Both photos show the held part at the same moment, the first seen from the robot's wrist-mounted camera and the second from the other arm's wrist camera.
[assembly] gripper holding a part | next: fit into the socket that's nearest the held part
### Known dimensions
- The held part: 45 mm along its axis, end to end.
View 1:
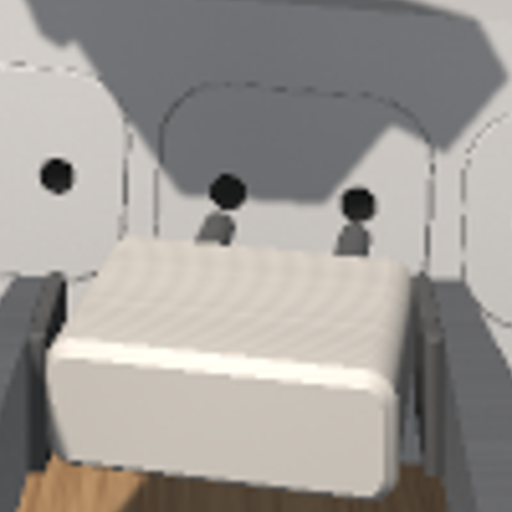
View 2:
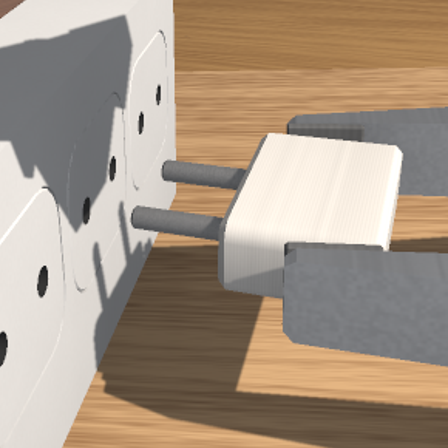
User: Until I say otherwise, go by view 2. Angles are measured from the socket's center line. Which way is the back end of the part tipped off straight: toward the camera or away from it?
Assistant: The back end is tipped toward the camera.
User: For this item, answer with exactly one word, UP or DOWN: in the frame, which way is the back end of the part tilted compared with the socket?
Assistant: DOWN
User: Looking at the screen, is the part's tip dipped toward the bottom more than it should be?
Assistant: No
